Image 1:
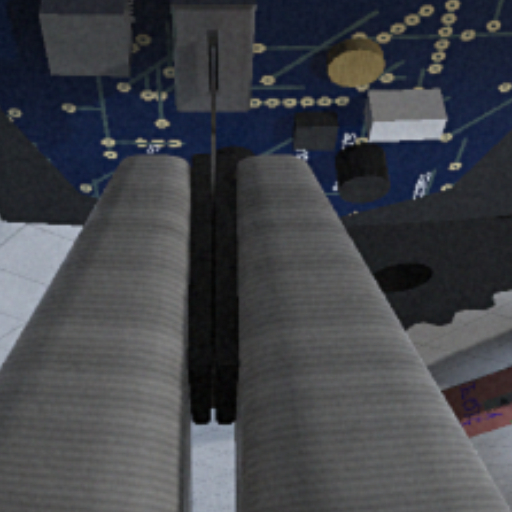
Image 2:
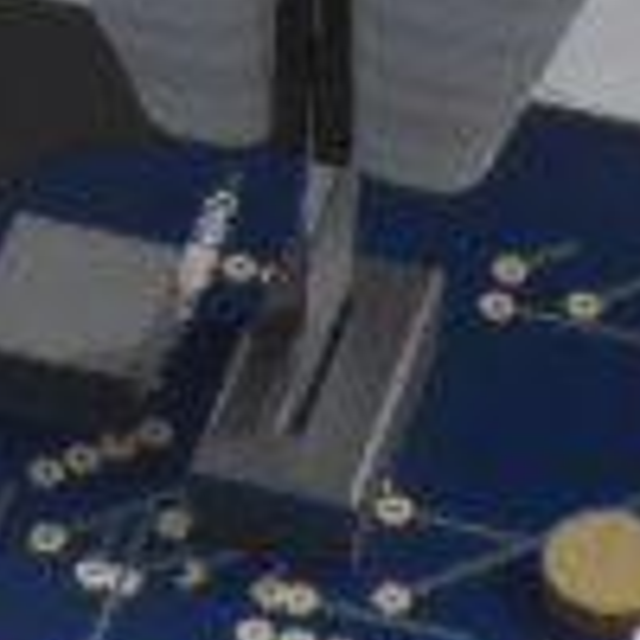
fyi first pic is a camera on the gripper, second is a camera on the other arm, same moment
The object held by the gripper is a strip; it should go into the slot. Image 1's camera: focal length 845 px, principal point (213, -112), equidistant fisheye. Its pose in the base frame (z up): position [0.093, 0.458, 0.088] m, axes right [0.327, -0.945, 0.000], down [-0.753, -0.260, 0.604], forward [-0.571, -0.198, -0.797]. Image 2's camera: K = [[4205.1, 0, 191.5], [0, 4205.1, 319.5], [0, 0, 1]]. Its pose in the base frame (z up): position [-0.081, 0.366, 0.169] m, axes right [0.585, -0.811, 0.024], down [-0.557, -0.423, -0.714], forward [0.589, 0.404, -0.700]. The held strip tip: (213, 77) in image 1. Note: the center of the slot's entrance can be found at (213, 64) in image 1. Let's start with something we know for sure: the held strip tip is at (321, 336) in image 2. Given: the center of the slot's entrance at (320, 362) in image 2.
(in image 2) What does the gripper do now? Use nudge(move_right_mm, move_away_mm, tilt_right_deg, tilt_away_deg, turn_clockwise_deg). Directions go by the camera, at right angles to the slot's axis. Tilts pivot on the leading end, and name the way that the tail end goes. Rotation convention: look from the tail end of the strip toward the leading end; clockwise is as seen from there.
nudge(0.0, 0.0, 0, 0, 0)
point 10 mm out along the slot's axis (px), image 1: (213, 147)
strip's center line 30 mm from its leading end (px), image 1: (213, 375)
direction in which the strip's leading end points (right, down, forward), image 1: [0.00, -0.60, 0.80]
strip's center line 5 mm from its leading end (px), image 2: (327, 256)
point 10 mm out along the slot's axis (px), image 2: (330, 201)
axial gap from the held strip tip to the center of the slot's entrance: 2 mm
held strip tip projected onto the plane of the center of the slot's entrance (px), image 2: (320, 362)
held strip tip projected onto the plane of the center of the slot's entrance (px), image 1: (213, 64)
